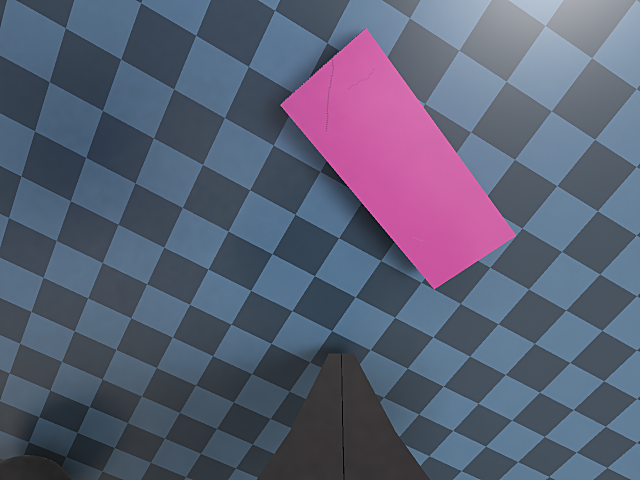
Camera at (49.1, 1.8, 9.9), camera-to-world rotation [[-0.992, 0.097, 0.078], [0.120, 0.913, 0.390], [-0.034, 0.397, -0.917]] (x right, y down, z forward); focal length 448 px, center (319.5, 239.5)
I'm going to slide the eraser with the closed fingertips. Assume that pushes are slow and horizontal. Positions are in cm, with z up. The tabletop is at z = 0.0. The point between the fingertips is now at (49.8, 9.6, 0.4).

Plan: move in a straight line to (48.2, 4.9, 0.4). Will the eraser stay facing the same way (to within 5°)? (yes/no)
no
